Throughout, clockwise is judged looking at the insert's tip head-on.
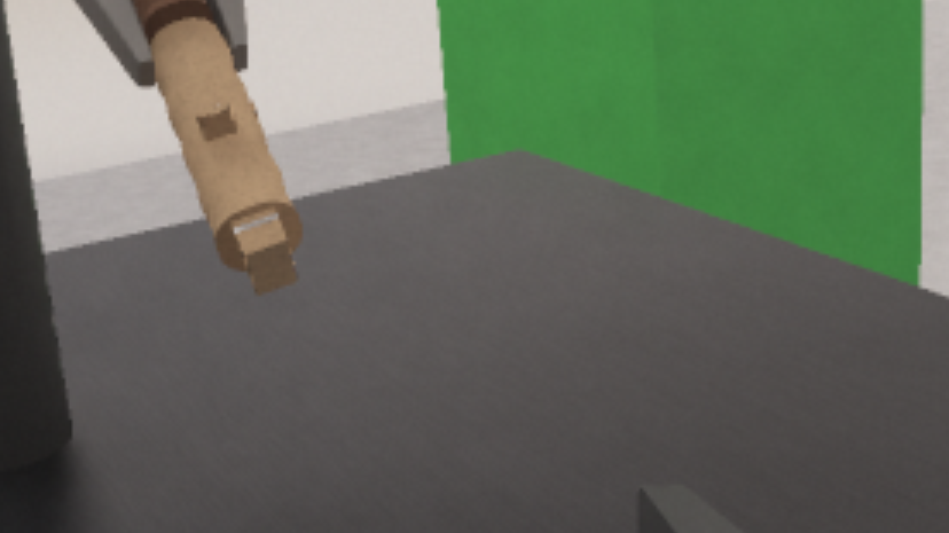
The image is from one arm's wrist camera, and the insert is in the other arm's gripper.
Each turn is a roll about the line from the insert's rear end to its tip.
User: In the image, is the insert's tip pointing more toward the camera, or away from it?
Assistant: Toward
